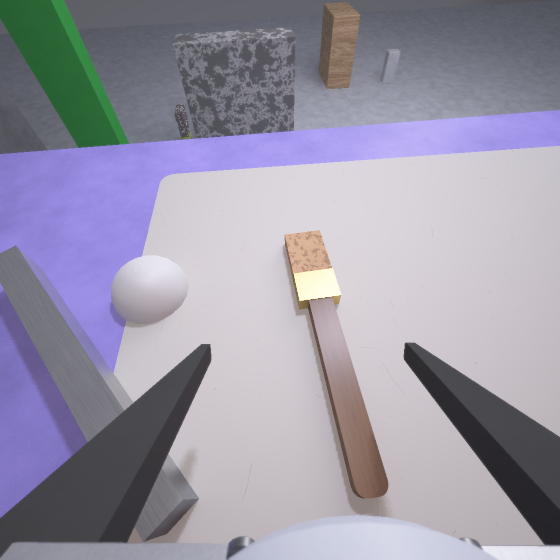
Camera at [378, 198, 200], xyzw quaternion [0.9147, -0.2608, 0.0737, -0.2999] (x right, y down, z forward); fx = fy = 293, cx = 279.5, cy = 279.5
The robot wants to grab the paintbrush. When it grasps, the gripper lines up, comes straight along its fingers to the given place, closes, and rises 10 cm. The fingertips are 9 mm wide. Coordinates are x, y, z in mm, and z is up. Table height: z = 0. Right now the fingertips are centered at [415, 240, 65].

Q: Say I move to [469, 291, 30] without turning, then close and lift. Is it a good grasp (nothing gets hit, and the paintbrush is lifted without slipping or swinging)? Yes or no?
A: No

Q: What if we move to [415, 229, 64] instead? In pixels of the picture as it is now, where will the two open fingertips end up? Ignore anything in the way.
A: [220, 370] and [420, 369]
